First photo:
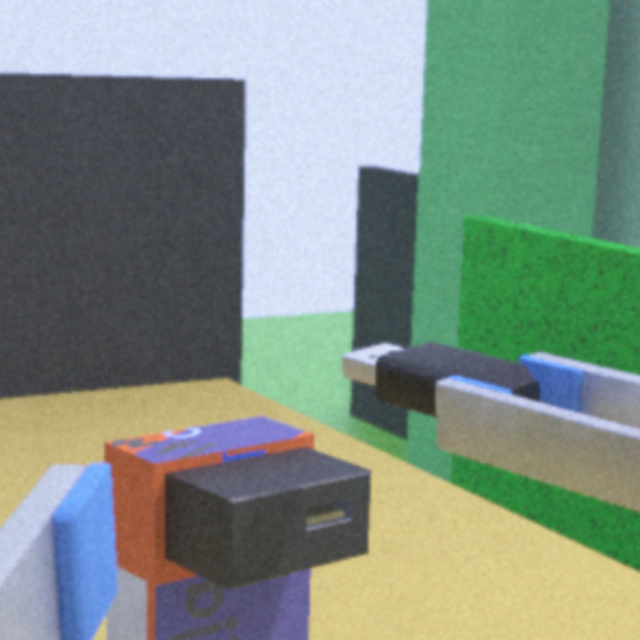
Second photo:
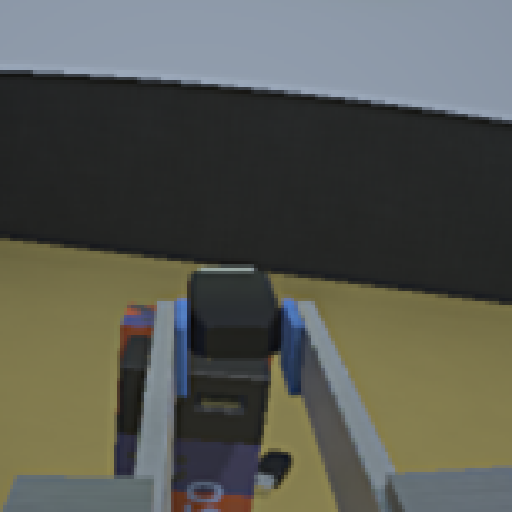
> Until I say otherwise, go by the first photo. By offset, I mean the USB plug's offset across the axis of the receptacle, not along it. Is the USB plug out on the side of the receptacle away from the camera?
No

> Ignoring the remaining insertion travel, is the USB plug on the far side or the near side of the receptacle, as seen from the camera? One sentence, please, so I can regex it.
It is on the near side.

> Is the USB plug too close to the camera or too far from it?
Too close

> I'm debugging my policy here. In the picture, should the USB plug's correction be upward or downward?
Downward

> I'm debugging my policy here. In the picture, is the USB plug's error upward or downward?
Upward

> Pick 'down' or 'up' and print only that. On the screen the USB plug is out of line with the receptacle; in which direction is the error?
up

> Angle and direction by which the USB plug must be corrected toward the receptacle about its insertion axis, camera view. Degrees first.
5° clockwise

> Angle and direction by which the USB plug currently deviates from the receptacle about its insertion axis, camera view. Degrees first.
5° counterclockwise
